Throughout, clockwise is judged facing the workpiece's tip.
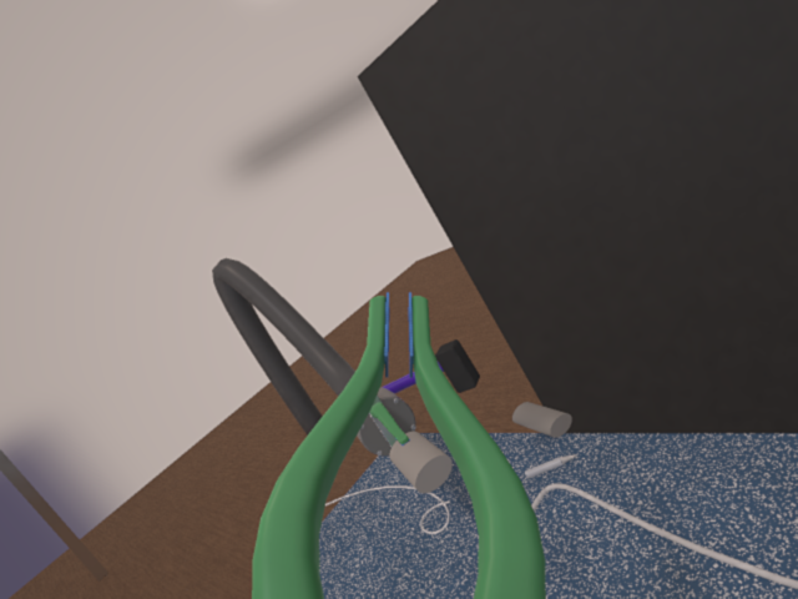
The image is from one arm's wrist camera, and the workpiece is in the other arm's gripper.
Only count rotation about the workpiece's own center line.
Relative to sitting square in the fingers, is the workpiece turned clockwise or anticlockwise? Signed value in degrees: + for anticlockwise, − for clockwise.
6.3
